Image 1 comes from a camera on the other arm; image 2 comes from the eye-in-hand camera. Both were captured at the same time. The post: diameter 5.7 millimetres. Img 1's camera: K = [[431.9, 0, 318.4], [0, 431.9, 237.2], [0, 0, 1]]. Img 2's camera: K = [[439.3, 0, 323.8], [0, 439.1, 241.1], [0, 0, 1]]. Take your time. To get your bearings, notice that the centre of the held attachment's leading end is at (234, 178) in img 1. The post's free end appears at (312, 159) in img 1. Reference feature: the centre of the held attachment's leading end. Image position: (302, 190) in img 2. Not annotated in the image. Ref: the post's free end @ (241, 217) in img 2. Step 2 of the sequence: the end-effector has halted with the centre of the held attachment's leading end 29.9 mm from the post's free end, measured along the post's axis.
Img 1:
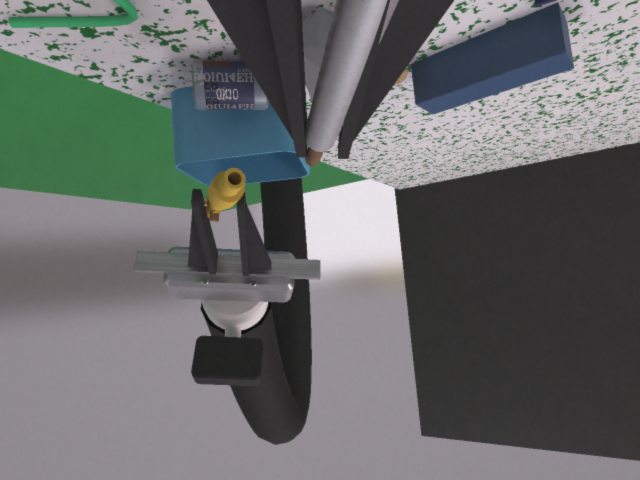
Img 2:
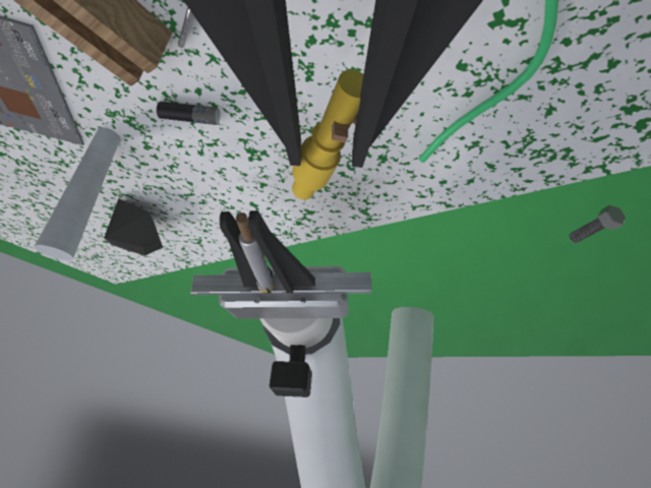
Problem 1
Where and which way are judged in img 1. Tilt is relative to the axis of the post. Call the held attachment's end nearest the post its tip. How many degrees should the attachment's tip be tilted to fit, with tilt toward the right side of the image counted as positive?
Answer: -15°
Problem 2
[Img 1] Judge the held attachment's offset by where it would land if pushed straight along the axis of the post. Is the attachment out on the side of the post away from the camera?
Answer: No
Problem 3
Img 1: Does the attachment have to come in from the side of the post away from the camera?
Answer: No
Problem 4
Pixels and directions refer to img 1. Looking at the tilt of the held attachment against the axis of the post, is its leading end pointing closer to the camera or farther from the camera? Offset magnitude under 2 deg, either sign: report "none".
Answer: none
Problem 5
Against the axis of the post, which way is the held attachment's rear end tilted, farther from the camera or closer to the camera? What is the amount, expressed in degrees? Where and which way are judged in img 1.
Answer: closer, 1 deg
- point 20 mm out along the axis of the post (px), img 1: (307, 174)
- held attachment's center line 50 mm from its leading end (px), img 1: (215, 203)
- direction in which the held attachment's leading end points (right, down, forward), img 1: [0.38, -0.14, -0.91]
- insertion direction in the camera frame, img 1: [0.12, -0.14, -0.98]
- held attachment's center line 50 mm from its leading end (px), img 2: (338, 118)
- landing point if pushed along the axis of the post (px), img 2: (304, 221)
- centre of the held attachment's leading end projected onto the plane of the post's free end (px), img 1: (229, 156)
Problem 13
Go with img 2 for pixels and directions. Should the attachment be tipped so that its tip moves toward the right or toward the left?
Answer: Its tip should move toward the right.
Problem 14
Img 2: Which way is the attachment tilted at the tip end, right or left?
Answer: Left
